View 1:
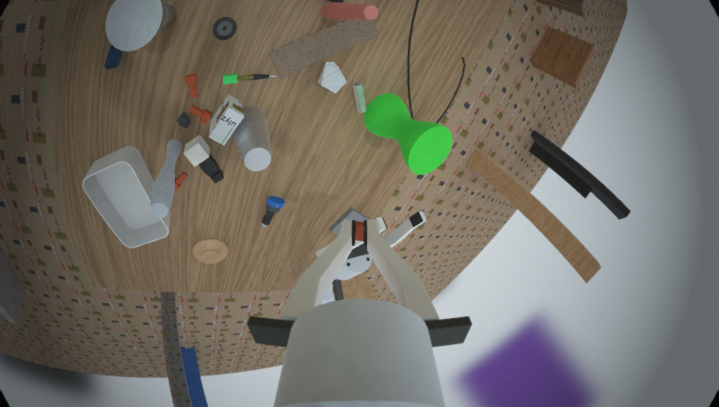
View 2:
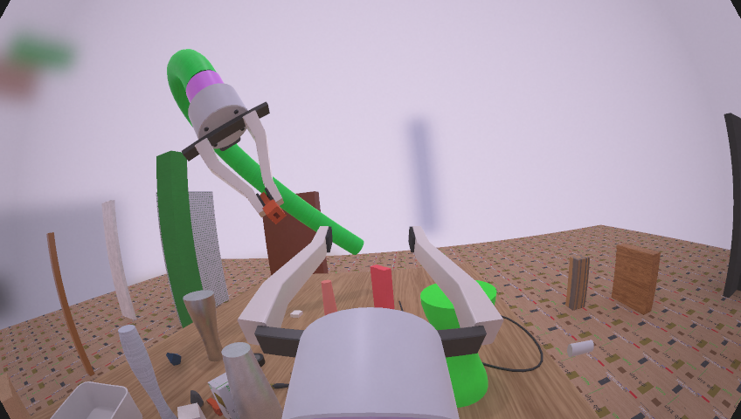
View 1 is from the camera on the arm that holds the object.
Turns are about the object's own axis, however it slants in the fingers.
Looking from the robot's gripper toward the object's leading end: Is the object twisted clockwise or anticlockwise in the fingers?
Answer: clockwise
